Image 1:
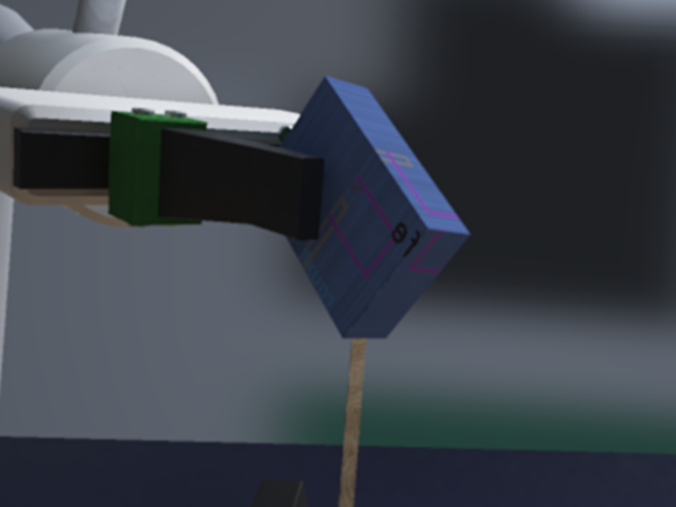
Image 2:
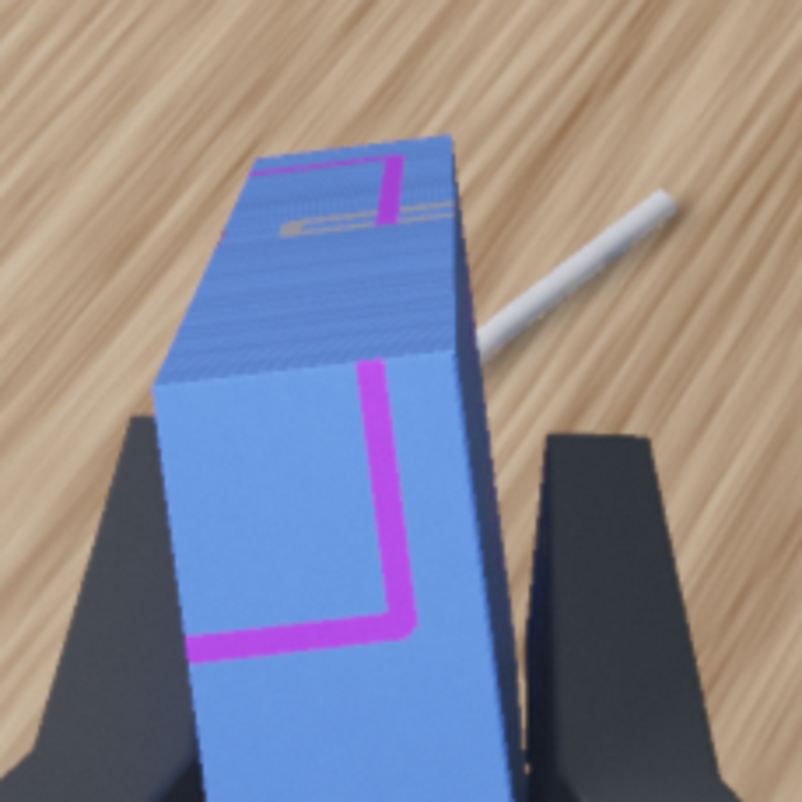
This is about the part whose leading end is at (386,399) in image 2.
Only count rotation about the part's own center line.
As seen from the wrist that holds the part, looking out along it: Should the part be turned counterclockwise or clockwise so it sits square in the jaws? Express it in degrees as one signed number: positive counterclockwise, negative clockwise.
-10
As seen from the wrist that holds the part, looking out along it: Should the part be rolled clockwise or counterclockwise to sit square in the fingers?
Clockwise
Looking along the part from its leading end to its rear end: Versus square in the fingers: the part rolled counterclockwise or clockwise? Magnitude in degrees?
Clockwise, 10 deg
